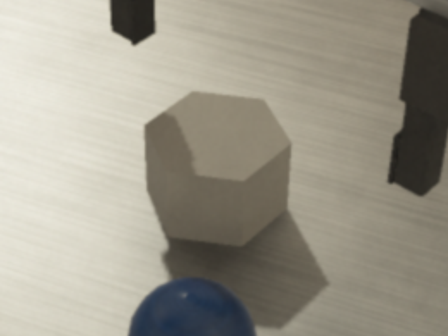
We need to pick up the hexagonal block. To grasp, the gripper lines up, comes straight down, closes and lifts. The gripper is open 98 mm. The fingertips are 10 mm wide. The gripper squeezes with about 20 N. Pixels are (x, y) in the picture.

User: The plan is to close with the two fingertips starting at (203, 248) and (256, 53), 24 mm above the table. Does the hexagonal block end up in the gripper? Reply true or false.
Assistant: true
